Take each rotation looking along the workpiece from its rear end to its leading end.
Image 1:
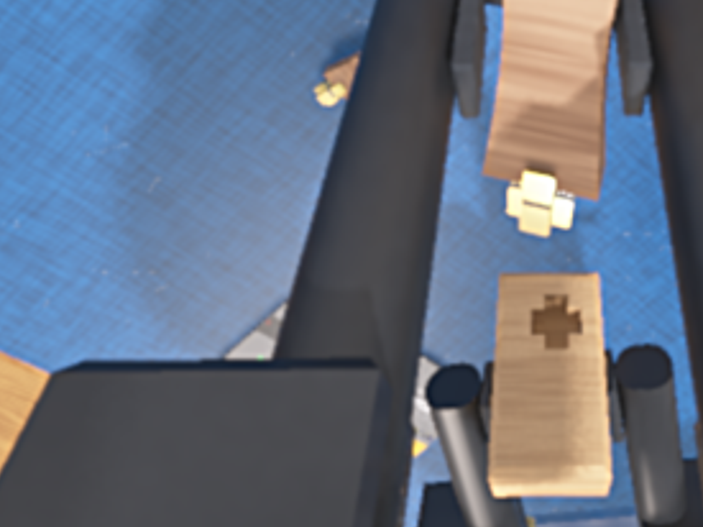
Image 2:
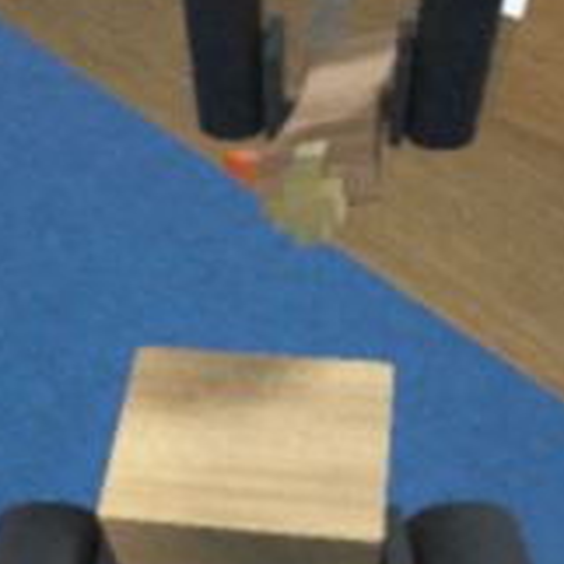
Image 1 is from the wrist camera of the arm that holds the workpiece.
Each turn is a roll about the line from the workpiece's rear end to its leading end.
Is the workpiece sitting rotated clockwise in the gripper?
Yes
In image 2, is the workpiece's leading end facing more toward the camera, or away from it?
Toward
